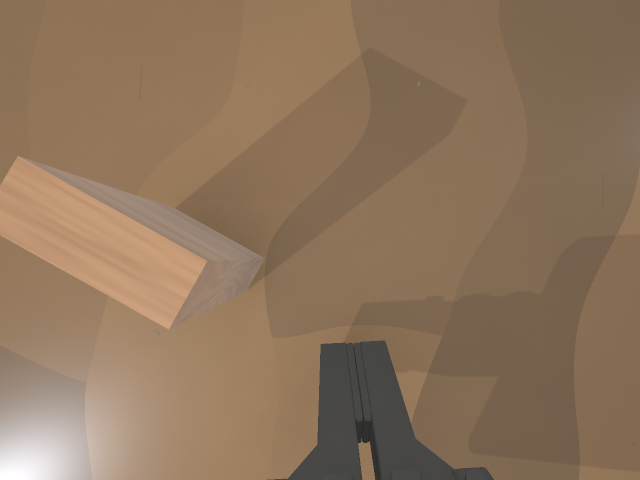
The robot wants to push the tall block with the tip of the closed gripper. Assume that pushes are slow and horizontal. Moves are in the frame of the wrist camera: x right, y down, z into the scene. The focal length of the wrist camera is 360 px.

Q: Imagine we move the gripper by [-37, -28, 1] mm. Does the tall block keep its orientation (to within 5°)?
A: Yes
